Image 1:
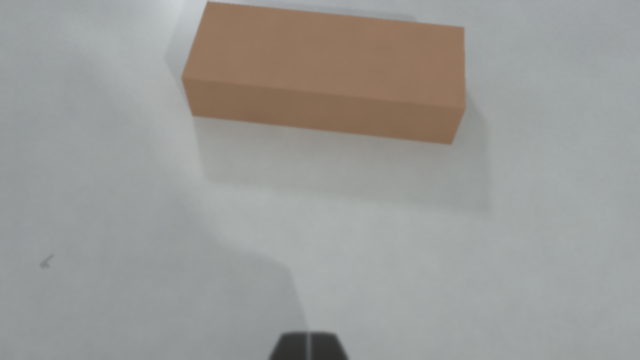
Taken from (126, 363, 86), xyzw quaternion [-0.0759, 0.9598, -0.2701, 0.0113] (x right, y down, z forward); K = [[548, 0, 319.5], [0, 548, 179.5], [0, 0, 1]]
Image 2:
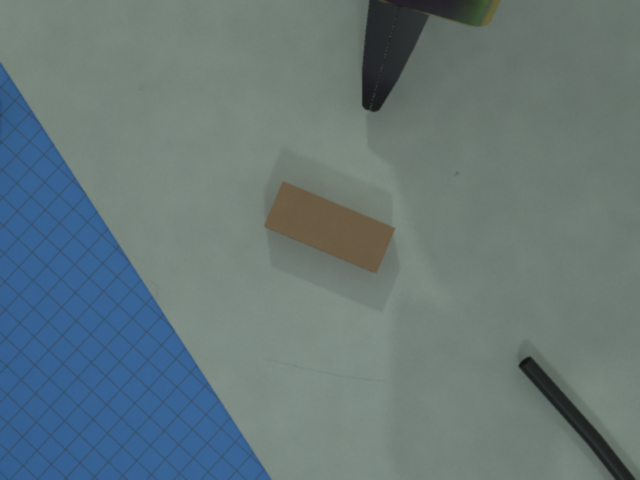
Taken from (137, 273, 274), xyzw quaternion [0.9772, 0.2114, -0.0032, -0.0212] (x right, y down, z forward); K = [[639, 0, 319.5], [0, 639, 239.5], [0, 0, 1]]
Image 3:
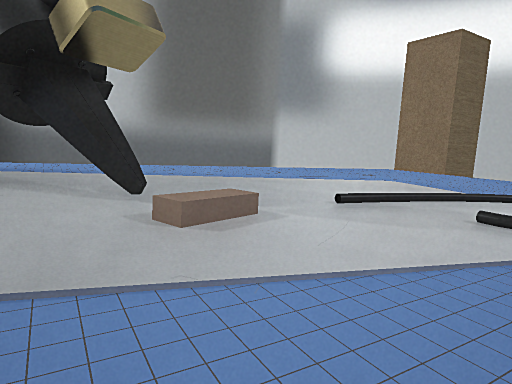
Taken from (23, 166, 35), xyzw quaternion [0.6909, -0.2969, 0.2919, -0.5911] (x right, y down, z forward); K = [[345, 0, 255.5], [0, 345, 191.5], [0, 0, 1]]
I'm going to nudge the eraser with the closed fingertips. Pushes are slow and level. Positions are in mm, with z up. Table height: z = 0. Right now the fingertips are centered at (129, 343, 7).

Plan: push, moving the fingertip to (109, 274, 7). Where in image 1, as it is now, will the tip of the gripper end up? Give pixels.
(461, 24)

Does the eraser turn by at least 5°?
Yes.

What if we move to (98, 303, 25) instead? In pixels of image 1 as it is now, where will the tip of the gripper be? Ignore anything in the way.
(561, 77)
